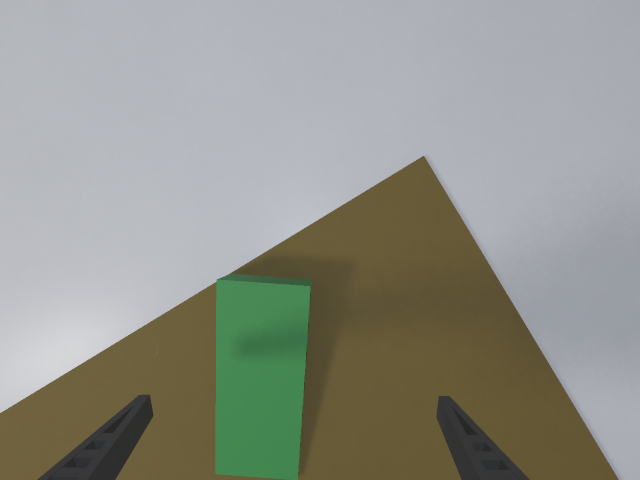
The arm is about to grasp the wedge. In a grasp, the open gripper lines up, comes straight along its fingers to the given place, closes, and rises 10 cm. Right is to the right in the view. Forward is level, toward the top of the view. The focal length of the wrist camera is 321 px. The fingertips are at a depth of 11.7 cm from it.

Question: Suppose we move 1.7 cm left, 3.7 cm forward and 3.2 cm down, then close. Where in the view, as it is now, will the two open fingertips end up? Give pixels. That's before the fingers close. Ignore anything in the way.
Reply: (151, 288) and (376, 288)

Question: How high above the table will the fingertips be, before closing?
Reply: 1.2 cm

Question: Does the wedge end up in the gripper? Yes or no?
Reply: Yes

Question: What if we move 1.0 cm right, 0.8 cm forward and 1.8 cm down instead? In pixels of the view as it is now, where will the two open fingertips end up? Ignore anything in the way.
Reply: (198, 364) and (447, 365)

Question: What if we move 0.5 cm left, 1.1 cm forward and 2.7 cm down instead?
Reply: (173, 349) and (405, 350)

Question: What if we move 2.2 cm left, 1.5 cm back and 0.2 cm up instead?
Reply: (86, 451) and (377, 453)

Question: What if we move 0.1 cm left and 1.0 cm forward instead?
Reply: (149, 378) and (435, 379)
